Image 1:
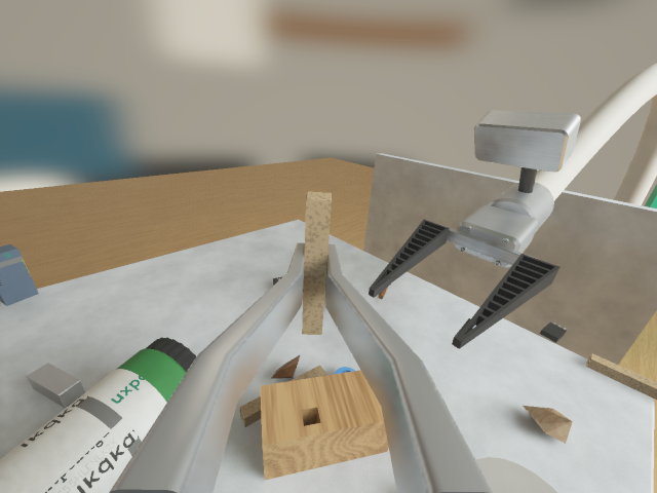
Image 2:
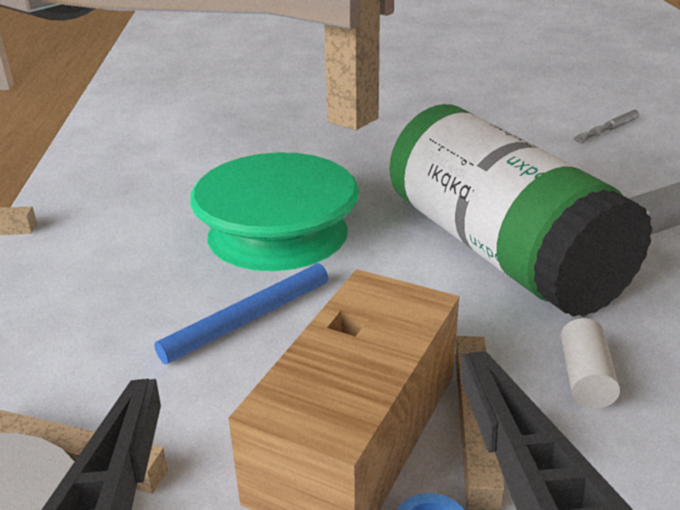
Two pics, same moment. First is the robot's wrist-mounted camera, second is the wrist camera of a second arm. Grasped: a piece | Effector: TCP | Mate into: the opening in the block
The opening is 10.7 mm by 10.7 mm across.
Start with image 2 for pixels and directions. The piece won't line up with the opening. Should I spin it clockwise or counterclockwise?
Spin it 12° counterclockwise.
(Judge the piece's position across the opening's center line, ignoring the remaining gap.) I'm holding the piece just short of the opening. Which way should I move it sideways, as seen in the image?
Left.
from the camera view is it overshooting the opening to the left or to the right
to the right
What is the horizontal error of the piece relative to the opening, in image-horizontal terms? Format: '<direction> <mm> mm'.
right 2 mm
